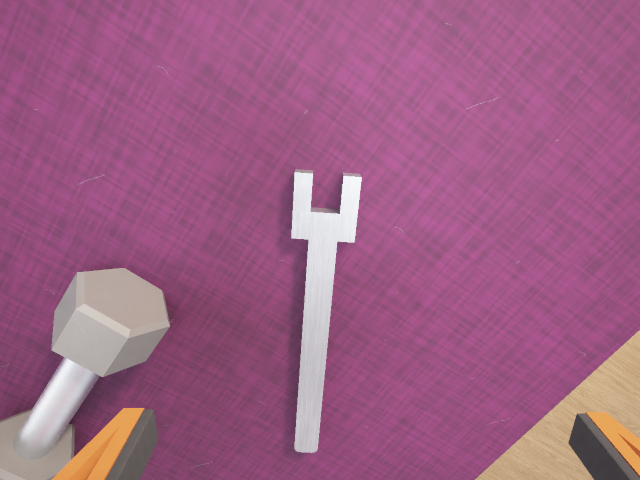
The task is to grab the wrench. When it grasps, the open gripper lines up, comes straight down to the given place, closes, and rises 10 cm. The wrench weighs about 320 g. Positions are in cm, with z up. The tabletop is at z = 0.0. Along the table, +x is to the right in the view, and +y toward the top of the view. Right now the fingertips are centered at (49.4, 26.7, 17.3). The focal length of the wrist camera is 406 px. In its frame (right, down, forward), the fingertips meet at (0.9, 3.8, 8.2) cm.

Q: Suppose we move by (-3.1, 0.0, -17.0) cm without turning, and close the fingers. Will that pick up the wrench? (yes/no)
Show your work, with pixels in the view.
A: Open fingertips: (211, 203) and (352, 205)
Their height above the table: 0.3 cm
Way in: a finger hits the wrench at (356, 202).
Answer: no
